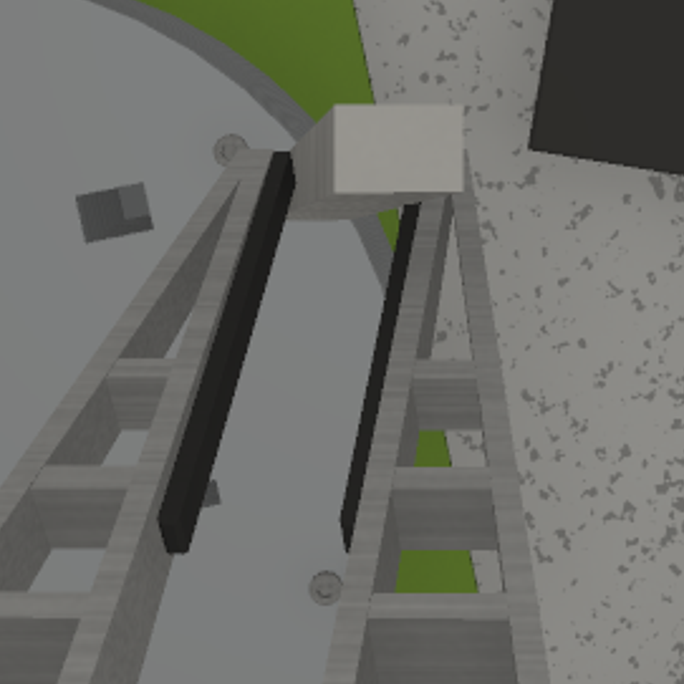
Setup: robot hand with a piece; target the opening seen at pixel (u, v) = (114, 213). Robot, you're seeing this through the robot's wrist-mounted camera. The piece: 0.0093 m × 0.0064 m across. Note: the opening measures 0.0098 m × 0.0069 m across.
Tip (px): (309, 194)
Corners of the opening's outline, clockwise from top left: (74, 196), (143, 182), (153, 229), (85, 243)
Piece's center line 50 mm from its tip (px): (352, 172)
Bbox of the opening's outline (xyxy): [74, 182, 153, 243]
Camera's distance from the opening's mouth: 24.5 cm
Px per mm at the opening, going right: 7.1
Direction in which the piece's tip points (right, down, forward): [-0.28, 0.12, 0.95]
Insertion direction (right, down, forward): [-0.07, -0.05, 1.00]
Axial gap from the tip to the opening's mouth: 36.5 mm
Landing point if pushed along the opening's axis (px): (344, 160)
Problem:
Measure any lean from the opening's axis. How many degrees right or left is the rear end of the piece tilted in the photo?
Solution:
12° right.
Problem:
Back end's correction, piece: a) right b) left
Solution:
b
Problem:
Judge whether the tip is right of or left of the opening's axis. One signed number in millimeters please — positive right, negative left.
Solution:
32.7
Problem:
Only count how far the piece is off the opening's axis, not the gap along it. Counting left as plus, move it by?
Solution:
32.7 mm
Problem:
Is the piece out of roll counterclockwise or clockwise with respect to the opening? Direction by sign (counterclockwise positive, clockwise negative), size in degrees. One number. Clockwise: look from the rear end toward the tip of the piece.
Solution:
-12
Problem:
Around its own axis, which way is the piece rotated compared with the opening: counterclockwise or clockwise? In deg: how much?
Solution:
Clockwise, 12 degrees
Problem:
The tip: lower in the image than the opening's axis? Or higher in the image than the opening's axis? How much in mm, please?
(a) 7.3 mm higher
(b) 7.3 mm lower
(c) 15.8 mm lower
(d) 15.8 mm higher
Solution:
a
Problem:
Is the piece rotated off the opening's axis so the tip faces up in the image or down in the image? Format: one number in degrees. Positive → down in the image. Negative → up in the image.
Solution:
10
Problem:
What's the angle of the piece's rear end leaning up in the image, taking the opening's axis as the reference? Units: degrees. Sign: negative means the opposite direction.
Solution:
10
